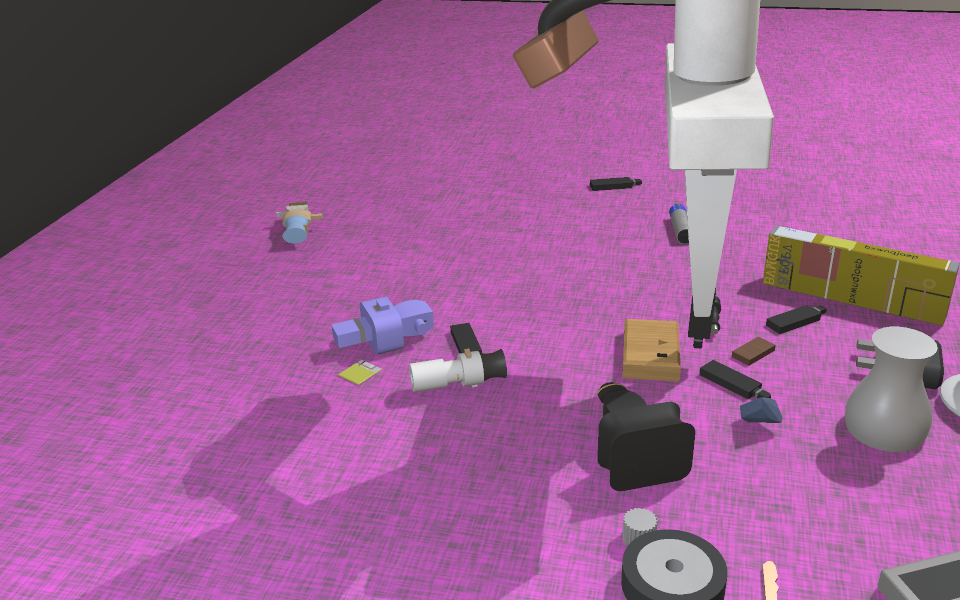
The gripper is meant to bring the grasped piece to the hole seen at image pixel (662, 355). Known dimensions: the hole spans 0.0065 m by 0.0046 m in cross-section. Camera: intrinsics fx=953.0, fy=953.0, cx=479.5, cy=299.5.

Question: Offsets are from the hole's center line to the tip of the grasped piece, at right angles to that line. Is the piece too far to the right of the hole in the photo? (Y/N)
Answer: Y

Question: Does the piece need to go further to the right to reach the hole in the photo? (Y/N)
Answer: N

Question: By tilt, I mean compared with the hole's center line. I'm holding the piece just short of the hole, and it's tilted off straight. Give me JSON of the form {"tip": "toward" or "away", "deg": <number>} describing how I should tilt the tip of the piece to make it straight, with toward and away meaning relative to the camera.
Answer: {"tip": "toward", "deg": 8}

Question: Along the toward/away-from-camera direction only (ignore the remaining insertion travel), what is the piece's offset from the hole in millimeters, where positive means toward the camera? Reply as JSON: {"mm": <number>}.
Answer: {"mm": -13.1}

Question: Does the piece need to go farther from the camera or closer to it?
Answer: Closer to the camera, by 13.1 mm.
